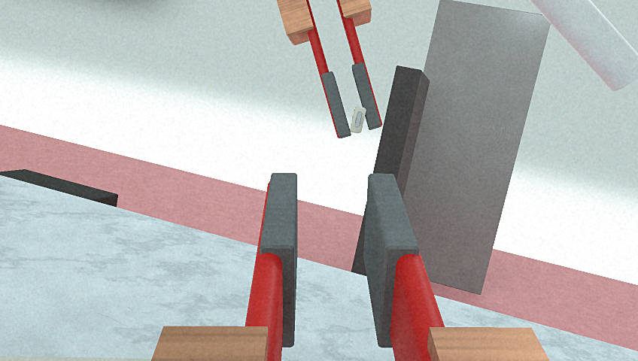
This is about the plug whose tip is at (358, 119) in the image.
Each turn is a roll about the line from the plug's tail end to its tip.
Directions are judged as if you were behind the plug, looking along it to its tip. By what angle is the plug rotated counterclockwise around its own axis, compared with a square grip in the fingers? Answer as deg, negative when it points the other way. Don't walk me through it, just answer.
28

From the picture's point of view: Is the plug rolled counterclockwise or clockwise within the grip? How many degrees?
clockwise, 28°

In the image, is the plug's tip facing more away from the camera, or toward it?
toward
